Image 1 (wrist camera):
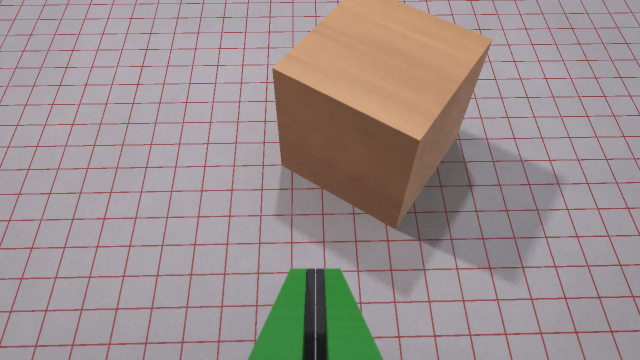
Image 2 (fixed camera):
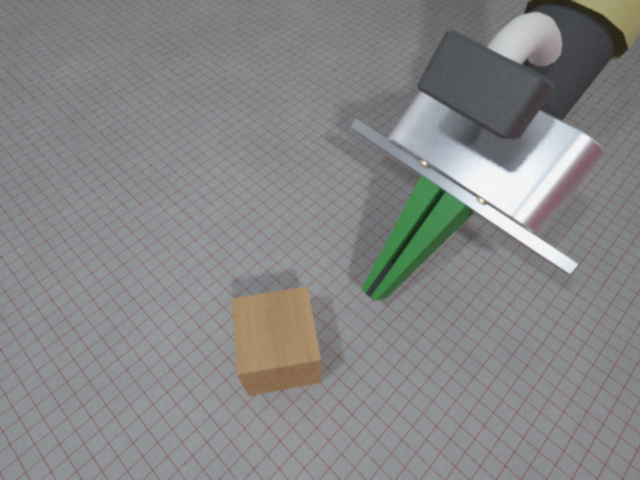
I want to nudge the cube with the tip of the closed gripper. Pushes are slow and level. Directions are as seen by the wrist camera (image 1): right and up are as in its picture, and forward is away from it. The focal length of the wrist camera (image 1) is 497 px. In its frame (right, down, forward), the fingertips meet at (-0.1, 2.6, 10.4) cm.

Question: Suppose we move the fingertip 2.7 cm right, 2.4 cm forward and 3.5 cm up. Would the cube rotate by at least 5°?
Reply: Yes
